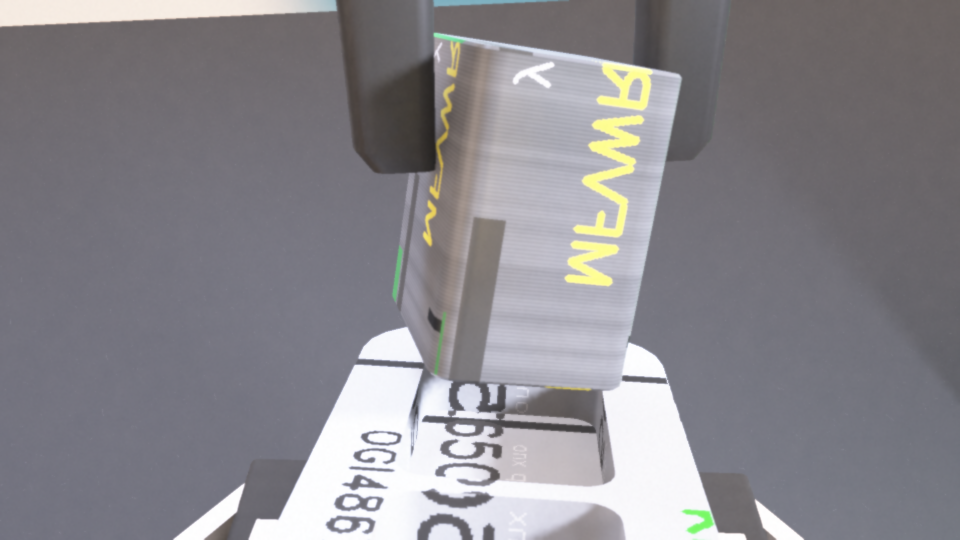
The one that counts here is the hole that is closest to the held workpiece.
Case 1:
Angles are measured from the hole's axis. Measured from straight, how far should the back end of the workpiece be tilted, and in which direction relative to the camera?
2°, toward the camera

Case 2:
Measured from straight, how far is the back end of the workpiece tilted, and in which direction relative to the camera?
2°, away from the camera

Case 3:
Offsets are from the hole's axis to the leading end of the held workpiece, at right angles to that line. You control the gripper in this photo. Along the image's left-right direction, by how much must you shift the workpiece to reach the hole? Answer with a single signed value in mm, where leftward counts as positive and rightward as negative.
-1.5 mm

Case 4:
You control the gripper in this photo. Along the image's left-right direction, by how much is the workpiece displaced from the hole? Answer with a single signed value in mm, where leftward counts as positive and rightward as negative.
+1.5 mm

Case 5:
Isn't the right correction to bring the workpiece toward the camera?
Yes

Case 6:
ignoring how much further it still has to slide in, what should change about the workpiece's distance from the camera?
make it closer

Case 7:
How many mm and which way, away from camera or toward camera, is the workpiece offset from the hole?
4.3 mm away from the camera.

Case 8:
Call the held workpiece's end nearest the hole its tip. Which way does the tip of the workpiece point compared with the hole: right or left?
Left

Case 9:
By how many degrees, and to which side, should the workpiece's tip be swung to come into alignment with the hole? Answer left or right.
6 degrees, right

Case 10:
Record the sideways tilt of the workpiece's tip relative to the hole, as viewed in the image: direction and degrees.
Left, 6°
